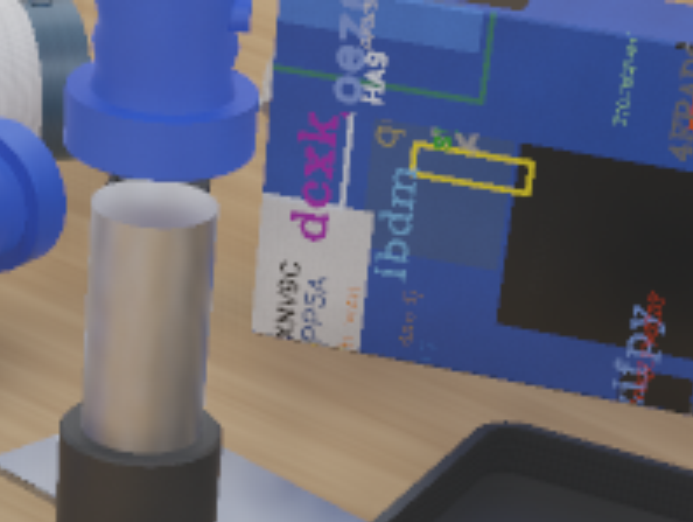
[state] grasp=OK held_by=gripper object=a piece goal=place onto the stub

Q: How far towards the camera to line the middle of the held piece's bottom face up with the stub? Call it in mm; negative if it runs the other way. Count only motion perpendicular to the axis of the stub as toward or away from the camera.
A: 0.3
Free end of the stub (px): [154, 203]
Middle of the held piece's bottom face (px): [158, 145]
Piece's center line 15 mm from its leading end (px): [165, 47]
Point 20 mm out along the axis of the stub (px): [162, 73]
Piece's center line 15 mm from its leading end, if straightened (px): [165, 46]
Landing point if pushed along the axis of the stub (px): [155, 203]
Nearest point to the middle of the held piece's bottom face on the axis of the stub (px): [158, 146]
